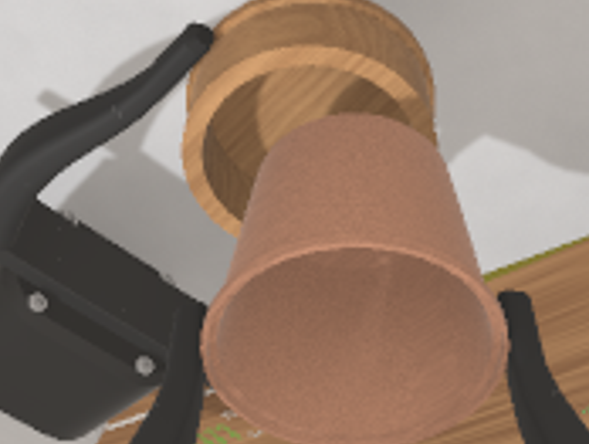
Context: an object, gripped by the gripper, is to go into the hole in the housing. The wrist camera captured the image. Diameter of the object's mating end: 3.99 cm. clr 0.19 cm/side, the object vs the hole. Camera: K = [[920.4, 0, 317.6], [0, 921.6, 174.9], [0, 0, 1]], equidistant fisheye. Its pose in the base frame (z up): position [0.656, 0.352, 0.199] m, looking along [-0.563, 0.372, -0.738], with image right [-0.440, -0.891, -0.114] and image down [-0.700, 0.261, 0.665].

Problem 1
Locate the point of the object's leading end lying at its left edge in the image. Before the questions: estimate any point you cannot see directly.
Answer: (255, 196)
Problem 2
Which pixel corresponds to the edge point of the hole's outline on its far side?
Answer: (312, 242)
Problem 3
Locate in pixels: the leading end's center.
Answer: (353, 196)
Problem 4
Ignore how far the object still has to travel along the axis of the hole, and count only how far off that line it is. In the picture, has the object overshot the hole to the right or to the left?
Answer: It has overshot to the right.
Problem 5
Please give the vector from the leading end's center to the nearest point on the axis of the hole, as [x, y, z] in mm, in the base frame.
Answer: [9.1, 5.4, 0.4]
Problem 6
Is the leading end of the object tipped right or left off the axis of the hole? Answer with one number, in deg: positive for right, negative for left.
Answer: 1
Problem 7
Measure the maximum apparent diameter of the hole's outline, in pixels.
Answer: 215 px
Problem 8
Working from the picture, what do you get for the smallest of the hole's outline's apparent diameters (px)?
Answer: 176 px
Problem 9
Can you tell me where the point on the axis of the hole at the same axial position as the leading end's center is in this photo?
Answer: (309, 173)
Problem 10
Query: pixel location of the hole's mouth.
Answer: (309, 159)
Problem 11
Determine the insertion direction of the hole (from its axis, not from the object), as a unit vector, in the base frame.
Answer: [-0.05, 0.14, -0.99]
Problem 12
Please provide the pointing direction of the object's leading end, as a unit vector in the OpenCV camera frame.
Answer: [0.02, -0.59, 0.80]
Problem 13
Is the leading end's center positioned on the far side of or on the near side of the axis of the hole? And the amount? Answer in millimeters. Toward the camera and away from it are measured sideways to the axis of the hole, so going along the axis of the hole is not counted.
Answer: Far side, 6.0 mm
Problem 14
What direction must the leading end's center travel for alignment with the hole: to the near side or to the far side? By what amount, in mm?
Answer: Near side, 6.0 mm
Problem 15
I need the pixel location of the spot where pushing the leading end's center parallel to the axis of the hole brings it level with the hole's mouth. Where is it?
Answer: (353, 183)
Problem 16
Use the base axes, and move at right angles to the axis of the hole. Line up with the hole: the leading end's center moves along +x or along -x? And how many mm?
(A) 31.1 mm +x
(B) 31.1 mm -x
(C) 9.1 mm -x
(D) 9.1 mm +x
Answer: D
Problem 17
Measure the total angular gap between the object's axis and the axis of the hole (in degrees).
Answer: 1 deg
